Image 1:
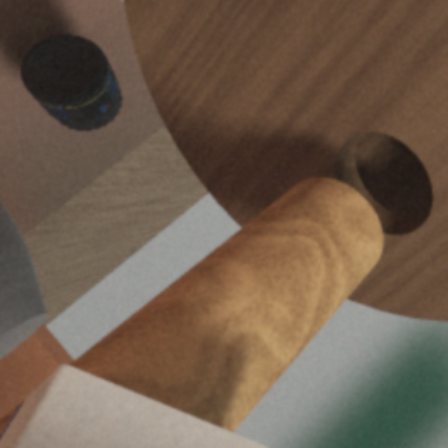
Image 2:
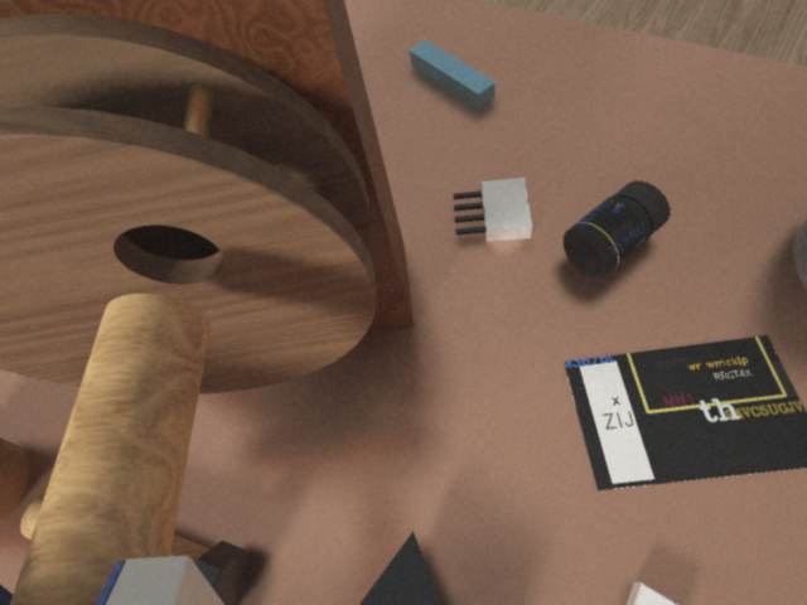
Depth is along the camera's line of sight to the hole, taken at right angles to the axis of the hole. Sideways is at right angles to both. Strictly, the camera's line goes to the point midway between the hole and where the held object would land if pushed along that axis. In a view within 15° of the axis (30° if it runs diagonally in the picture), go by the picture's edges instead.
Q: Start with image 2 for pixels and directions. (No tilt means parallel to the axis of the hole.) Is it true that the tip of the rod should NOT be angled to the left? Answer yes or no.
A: no

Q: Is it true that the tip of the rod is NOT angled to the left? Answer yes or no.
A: yes

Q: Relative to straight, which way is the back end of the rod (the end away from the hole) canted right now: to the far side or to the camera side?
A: Camera side
